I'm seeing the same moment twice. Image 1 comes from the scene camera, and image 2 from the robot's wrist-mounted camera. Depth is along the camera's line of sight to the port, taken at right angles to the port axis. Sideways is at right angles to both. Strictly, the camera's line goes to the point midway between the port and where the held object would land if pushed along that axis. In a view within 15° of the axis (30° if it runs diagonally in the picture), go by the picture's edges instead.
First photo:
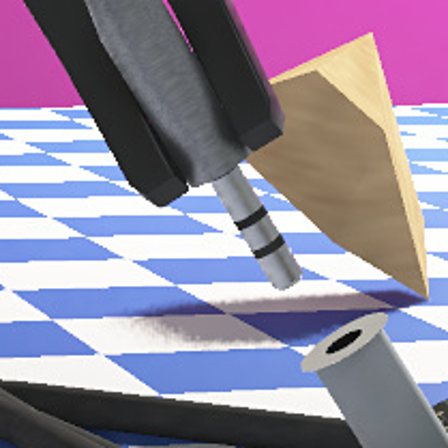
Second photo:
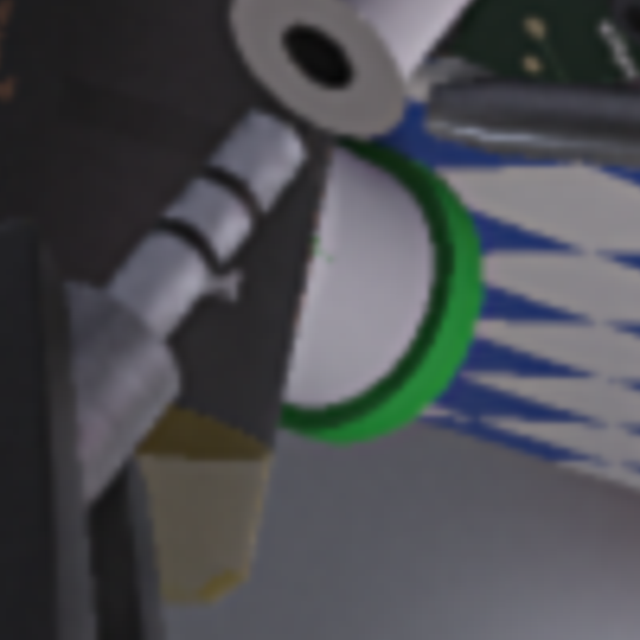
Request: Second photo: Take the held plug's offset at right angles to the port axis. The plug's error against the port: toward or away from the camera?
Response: Toward

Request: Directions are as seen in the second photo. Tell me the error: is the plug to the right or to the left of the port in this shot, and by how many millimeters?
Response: To the right, 0.9 millimeters

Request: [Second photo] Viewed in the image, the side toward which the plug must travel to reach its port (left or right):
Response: Left

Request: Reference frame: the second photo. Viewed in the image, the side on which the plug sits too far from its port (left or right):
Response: Right
